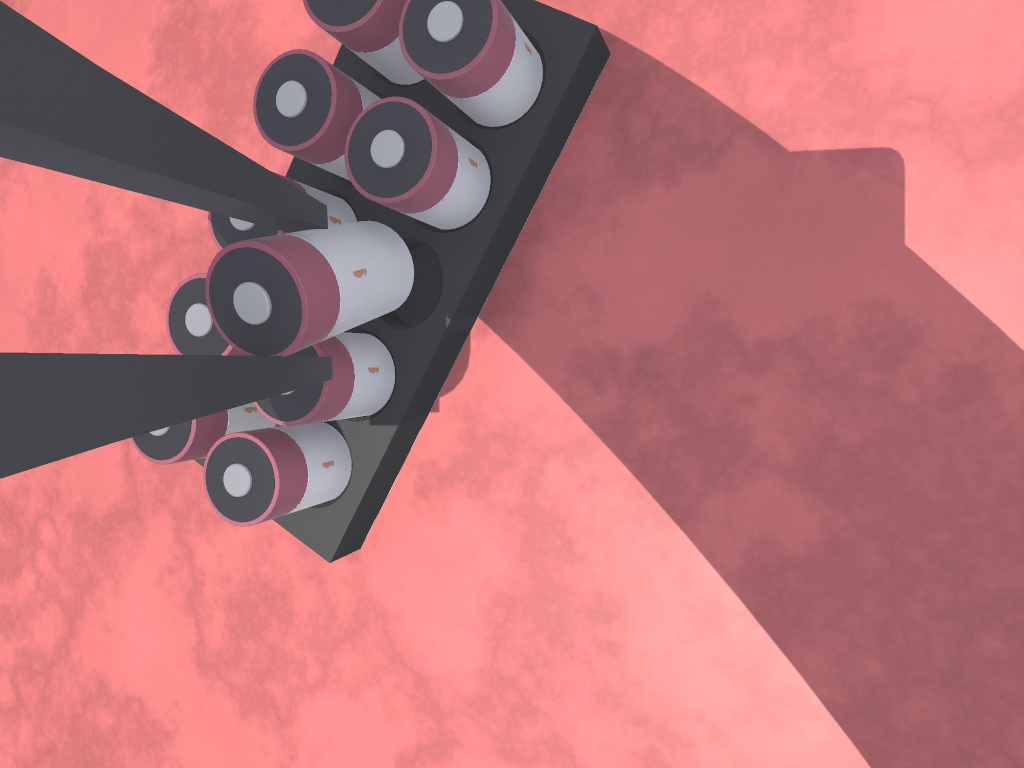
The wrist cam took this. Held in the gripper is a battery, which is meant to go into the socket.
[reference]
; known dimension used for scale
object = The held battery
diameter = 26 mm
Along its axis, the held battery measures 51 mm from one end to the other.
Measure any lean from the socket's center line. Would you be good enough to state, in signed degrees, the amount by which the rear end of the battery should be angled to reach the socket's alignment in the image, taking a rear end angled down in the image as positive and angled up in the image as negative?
-15.0°

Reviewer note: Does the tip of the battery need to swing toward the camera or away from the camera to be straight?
The tip needs to swing 4.1° toward the camera.

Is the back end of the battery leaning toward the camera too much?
Yes

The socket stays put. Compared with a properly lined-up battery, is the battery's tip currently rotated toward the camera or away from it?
The tip is rotated 4.1° away from the camera.

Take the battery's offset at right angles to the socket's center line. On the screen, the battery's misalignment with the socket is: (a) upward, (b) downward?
(a) upward

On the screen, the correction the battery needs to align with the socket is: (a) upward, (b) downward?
(b) downward

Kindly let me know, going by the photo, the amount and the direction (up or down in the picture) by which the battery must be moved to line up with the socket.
Down, 2.0 mm
